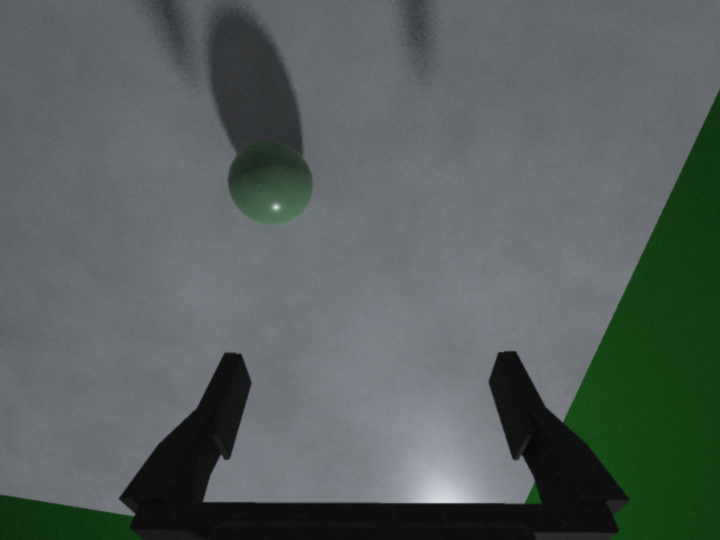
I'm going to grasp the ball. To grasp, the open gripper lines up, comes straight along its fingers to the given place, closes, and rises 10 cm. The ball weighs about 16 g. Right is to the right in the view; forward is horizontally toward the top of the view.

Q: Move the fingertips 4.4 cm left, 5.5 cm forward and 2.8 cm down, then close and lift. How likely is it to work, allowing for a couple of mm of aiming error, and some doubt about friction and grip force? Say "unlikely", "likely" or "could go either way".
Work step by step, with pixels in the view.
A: Open fingertips: (145, 208) and (372, 205)
Their height above the table: 3.9 cm
Way in: clear.
Between the pads: nothing. They close 0.3 cm short of it.
Answer: unlikely
